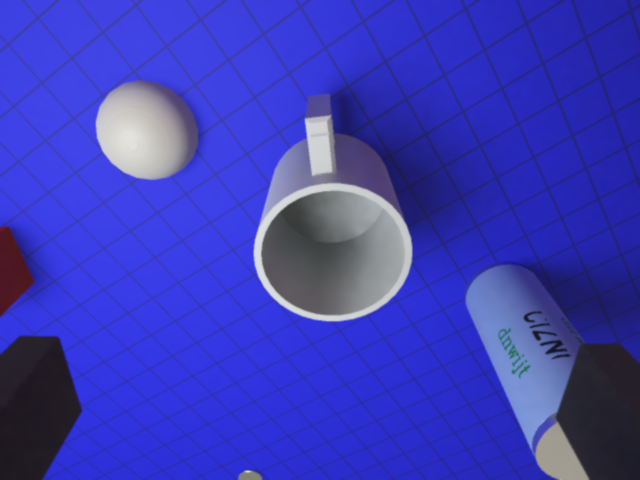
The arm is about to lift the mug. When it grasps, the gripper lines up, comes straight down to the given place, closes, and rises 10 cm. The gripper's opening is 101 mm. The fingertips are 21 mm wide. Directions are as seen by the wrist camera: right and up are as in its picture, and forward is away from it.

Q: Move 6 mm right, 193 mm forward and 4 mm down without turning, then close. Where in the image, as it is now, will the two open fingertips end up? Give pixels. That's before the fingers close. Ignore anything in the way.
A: (247, 292) and (412, 294)

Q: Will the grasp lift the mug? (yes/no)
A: no
